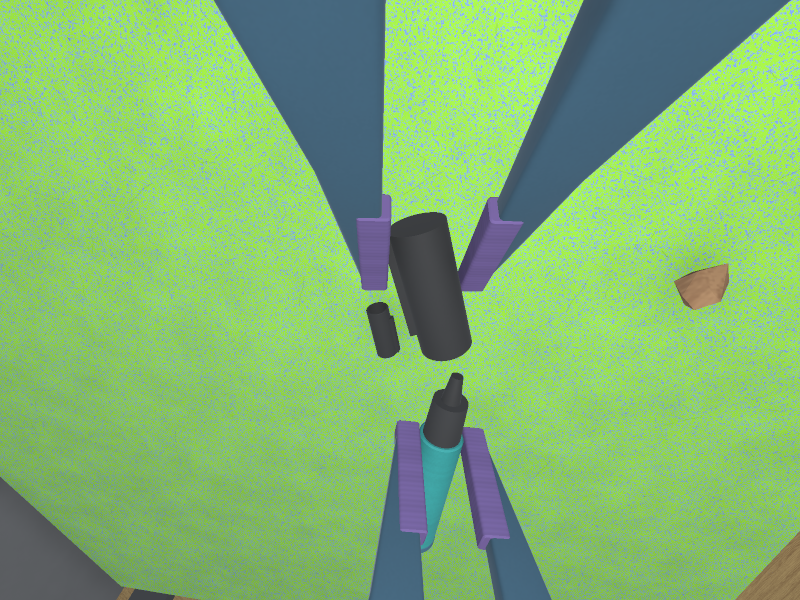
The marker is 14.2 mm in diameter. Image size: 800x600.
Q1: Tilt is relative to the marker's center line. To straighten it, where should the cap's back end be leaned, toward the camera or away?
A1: It should be leaned away from the camera.

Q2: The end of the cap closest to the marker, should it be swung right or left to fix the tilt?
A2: It should be swung left.

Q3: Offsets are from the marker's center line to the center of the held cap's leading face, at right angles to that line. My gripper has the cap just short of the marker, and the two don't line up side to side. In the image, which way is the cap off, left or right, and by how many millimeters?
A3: Left, 7 mm

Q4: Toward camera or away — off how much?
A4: 9 mm away from the camera.
